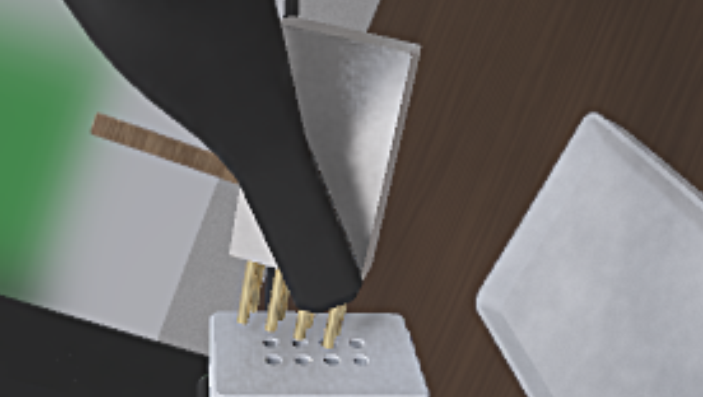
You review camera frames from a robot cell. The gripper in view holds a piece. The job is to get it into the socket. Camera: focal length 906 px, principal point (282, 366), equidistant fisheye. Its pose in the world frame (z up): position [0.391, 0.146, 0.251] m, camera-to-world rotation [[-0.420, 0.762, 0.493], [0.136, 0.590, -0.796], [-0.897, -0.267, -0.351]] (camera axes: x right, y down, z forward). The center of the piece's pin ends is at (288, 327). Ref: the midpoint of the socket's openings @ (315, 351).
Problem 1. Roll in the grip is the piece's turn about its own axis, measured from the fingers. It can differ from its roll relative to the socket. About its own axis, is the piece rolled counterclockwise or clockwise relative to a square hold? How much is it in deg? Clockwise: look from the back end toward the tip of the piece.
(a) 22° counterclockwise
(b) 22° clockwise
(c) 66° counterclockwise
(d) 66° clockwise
b
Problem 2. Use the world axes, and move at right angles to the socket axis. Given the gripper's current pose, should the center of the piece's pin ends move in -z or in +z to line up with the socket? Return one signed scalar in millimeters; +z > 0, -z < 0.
-3
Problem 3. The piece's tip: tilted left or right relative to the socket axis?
left
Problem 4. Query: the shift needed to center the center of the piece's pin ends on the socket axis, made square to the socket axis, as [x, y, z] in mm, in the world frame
[-1.2, 1.3, -3.1]
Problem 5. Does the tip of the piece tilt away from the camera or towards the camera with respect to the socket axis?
towards
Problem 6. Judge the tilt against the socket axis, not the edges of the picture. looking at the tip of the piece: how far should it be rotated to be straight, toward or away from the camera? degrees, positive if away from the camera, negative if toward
+6°
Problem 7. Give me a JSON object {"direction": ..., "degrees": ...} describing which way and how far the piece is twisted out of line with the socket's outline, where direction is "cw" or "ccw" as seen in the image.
{"direction": "cw", "degrees": 21}
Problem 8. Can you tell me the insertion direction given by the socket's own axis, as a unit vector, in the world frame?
[0.93, 0.00, -0.36]
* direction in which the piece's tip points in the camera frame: [-0.17, 0.85, 0.49]
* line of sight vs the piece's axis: 63°
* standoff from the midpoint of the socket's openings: 3 mm
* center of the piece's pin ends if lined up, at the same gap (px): (317, 332)
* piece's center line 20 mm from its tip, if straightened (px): (301, 172)
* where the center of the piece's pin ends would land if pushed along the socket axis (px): (287, 345)
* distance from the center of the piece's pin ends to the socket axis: 4 mm
